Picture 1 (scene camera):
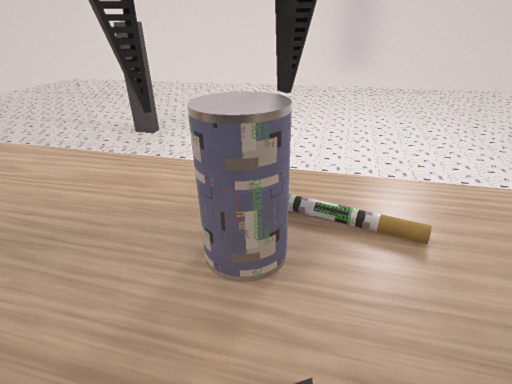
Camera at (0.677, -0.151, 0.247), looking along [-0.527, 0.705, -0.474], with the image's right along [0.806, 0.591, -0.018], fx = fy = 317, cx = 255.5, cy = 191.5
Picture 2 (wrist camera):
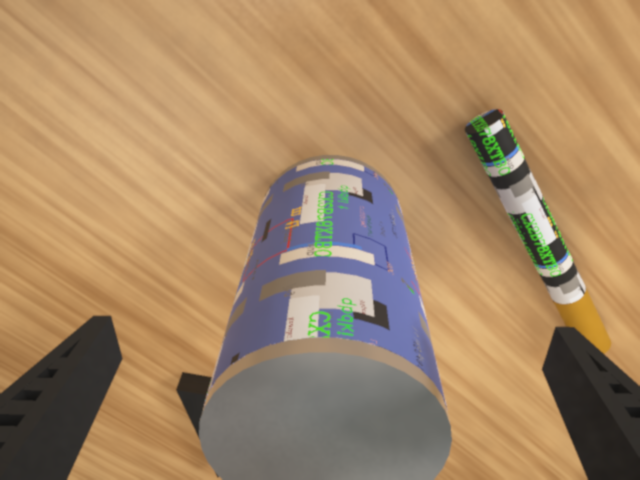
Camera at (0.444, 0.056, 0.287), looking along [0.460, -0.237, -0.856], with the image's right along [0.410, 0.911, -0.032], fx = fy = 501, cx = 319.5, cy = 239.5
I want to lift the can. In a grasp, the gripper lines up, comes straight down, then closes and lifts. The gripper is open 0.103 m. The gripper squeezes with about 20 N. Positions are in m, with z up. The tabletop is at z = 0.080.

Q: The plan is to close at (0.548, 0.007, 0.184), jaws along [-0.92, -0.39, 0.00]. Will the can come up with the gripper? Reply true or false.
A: true
